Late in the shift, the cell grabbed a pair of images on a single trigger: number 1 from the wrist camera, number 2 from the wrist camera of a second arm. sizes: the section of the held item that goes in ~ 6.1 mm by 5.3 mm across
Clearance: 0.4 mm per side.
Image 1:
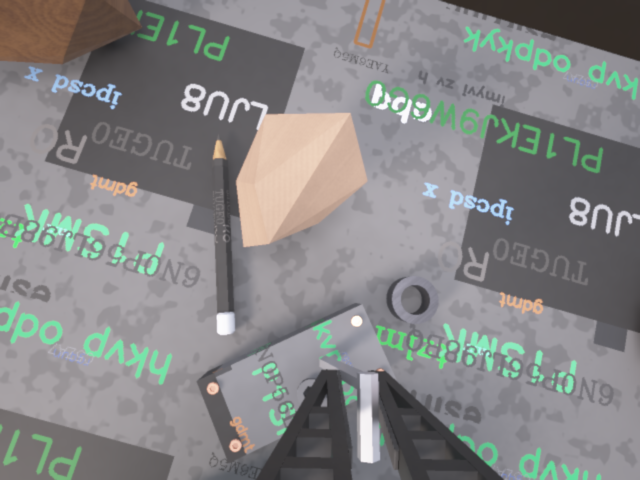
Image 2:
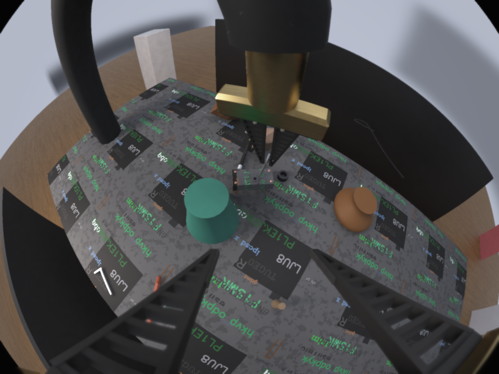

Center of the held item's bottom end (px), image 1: (325, 362)
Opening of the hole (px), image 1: (311, 394)
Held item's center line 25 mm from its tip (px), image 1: (340, 370)
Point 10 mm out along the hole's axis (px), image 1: (311, 401)
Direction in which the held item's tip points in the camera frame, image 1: [-0.21, 0.21, 0.95]
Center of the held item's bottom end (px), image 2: (260, 174)
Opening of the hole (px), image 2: (255, 178)
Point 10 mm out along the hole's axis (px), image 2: (255, 175)
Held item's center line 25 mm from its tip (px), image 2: (264, 166)
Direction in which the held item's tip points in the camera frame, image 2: [-0.24, 0.52, 0.82]
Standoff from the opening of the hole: 0.6 mm
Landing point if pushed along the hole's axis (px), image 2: (260, 174)
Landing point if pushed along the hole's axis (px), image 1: (325, 362)
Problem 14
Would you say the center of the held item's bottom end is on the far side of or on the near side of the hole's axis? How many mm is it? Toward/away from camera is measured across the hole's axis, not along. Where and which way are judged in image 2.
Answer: 11.9 mm to the far side
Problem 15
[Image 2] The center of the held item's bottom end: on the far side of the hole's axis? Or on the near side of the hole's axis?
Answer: Far side
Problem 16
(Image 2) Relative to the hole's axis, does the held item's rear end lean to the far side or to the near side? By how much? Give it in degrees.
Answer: 3.1 degrees to the far side
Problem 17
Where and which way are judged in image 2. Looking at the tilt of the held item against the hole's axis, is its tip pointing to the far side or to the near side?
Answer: Near side
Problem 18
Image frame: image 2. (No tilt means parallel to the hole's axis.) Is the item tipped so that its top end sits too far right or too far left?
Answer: right
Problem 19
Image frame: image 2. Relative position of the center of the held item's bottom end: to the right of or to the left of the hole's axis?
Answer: Right
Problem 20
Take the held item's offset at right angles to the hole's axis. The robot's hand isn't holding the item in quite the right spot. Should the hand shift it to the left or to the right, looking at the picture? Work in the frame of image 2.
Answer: It should shift it to the left.
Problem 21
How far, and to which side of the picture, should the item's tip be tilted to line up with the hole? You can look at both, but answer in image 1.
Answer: 8.5° to the right
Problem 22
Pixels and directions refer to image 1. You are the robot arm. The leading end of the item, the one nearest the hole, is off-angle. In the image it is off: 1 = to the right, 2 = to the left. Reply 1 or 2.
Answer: 2
